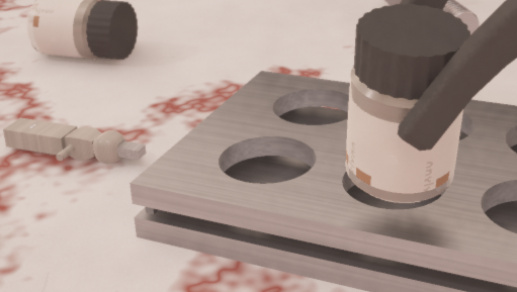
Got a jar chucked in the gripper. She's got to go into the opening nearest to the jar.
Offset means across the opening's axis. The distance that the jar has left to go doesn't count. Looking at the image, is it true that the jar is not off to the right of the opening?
No

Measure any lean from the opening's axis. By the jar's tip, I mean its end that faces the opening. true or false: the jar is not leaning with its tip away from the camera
false

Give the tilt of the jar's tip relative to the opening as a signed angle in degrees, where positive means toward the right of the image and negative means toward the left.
-3°

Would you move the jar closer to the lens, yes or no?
No
